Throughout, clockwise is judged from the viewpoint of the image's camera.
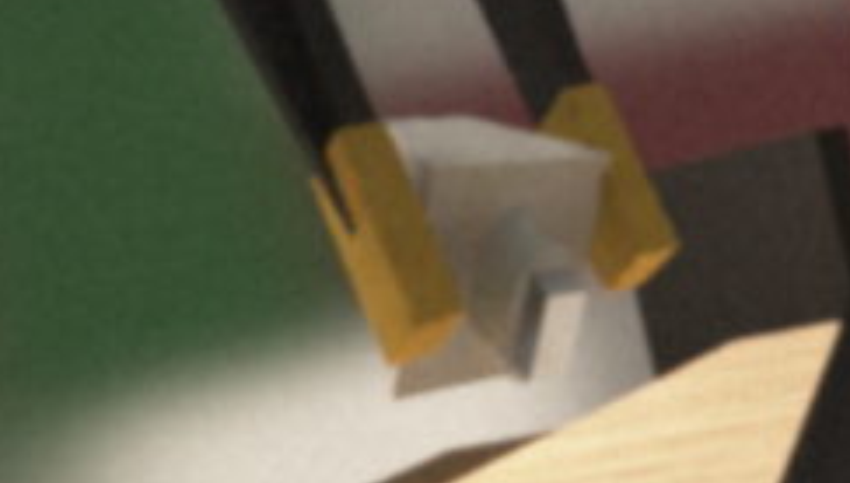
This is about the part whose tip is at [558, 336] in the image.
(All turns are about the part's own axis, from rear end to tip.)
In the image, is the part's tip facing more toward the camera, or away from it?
Toward
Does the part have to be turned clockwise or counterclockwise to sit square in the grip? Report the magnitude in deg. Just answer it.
Counterclockwise, 7°
